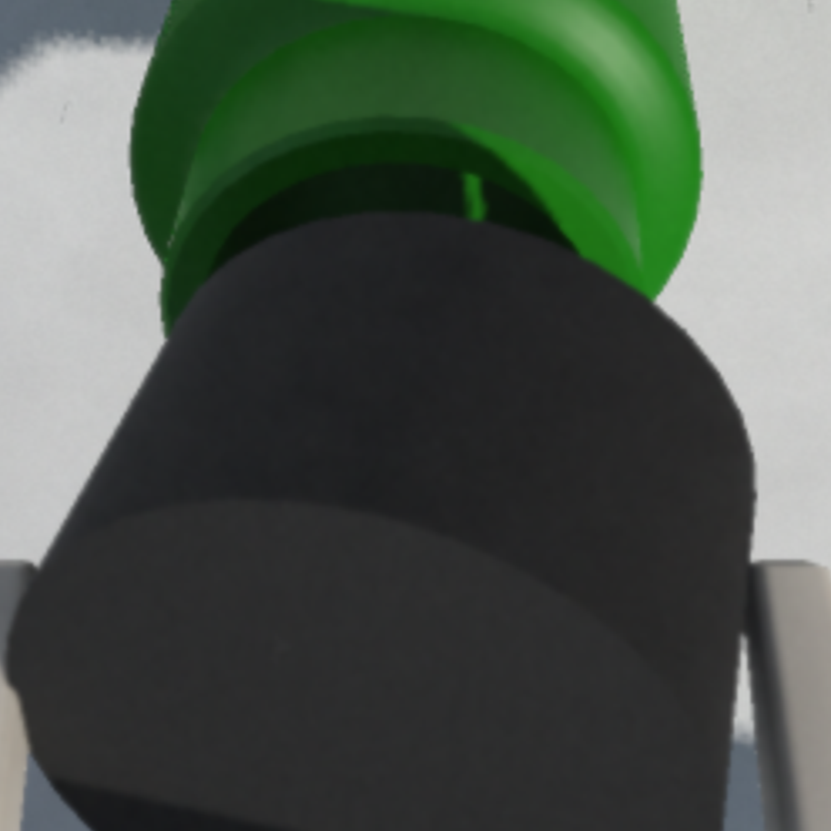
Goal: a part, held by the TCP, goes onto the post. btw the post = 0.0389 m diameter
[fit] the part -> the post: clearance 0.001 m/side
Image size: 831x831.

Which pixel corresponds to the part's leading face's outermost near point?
[466, 215]
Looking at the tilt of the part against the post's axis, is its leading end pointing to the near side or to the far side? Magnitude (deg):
1° to the near side
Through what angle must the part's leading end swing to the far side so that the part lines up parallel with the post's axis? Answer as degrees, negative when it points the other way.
+1
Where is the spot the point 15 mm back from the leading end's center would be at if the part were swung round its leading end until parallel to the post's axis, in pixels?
[440, 617]
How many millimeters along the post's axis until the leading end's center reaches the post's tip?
13 mm
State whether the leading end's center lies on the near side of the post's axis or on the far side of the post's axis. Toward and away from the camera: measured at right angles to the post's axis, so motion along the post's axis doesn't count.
far side
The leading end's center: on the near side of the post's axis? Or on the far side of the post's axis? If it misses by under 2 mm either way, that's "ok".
ok
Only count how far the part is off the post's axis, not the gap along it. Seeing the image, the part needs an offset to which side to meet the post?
The left
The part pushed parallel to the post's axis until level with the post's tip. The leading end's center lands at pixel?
[452, 347]
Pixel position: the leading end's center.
[447, 460]
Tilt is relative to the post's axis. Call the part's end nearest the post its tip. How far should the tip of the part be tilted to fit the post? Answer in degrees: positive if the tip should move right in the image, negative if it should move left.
-11°
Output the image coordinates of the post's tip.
[401, 330]
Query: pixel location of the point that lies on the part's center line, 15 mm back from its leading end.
[398, 613]
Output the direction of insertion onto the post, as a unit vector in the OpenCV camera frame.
[0.06, -0.60, 0.80]
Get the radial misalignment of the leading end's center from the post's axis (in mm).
4
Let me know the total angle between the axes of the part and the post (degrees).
11
